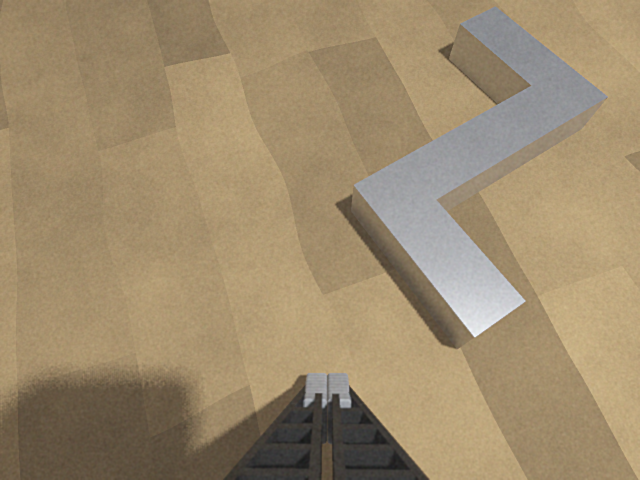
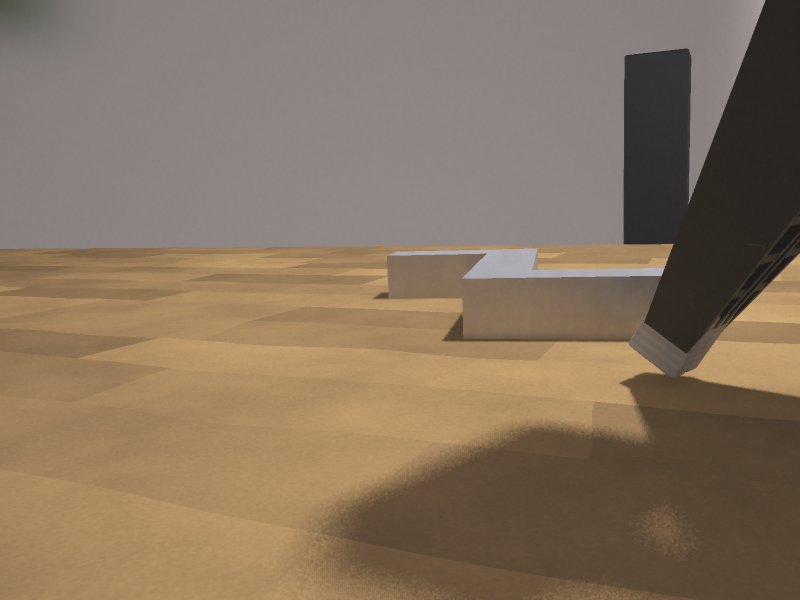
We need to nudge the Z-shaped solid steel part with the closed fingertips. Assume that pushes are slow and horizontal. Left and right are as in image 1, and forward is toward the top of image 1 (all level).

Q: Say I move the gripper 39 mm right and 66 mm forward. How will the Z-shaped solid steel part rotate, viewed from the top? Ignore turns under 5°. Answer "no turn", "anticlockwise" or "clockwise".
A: no turn

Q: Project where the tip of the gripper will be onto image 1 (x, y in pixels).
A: (425, 214)

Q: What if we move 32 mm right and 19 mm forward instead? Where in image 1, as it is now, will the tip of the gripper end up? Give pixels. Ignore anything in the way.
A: (418, 335)

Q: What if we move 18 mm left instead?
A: (272, 392)

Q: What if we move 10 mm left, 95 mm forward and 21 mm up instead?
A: (298, 123)

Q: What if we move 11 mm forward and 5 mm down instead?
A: (327, 361)
